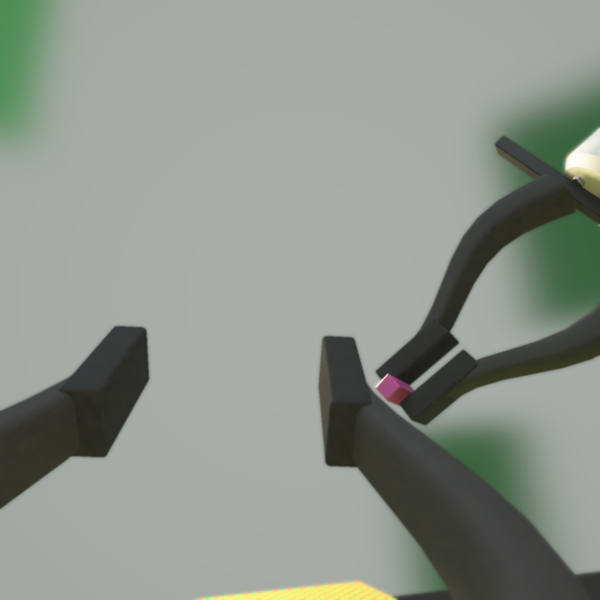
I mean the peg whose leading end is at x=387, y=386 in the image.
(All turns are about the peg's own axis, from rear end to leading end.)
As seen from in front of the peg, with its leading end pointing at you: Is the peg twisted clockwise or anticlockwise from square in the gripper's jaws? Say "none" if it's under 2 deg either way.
anticlockwise
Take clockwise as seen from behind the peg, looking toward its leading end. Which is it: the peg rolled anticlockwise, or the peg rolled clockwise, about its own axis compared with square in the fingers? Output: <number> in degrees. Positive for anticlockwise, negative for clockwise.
-7
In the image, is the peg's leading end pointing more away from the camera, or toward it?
toward
